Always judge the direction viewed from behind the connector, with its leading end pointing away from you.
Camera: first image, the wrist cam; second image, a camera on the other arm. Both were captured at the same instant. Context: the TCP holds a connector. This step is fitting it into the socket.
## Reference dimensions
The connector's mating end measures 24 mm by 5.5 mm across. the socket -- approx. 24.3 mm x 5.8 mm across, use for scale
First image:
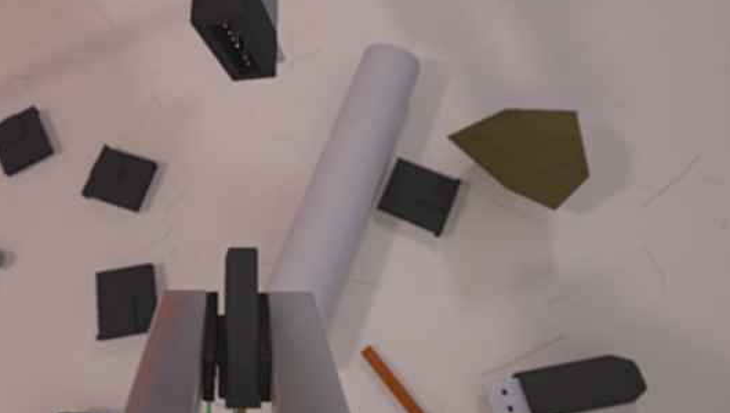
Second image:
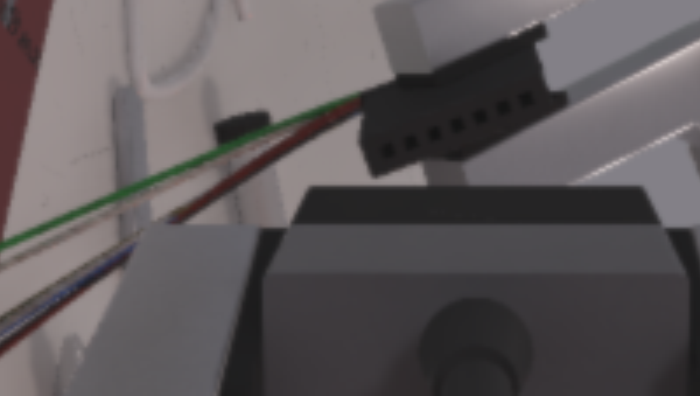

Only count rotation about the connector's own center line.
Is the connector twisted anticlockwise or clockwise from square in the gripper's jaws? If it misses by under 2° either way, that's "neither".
Clockwise
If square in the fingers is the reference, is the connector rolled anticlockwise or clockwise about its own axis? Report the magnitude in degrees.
Clockwise, 3°
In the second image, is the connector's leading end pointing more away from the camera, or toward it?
Toward
